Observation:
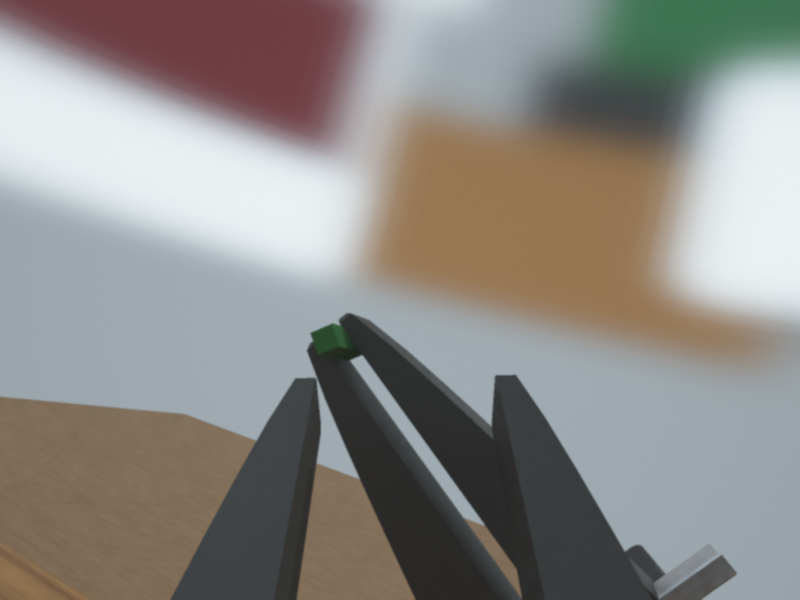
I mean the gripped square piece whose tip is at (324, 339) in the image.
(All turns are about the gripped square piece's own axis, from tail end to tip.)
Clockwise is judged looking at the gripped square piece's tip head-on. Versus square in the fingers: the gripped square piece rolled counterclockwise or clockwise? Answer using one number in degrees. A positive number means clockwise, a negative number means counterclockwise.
17
